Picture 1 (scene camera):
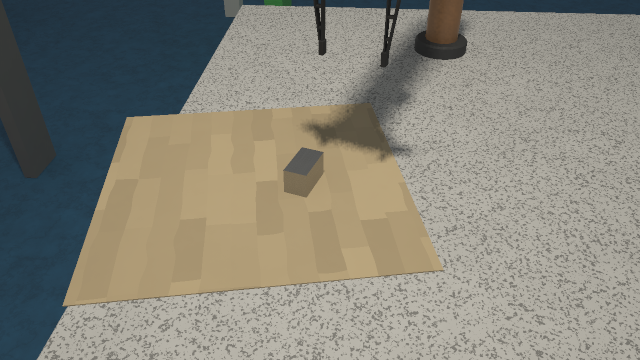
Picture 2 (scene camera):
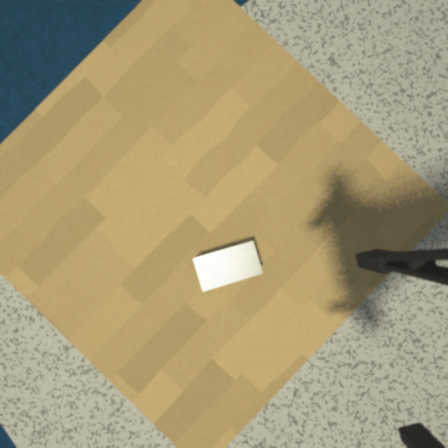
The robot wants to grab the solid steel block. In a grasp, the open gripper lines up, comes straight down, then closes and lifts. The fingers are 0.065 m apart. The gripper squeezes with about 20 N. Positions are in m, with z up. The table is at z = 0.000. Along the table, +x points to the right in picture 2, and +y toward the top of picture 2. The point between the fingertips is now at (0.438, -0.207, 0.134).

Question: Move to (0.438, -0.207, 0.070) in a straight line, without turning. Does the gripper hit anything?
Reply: No
